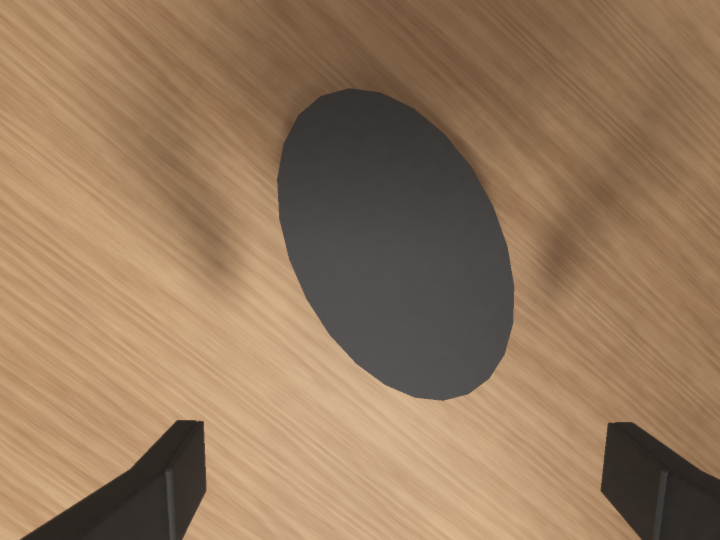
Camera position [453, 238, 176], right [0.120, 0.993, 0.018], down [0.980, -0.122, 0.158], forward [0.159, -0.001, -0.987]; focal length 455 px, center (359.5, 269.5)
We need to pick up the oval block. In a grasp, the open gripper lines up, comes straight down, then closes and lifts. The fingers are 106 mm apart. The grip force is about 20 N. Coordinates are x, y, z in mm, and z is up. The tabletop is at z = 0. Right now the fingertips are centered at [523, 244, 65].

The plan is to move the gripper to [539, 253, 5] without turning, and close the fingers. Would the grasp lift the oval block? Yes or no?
No

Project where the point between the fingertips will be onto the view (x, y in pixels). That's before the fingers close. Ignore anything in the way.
[415, 406]

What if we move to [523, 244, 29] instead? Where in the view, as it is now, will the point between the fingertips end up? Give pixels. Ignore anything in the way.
[394, 398]

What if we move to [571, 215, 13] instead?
[330, 503]

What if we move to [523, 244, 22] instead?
[392, 389]

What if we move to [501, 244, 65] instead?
[396, 378]

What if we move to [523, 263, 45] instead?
[460, 412]

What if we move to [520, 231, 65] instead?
[356, 452]

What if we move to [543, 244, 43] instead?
[405, 477]
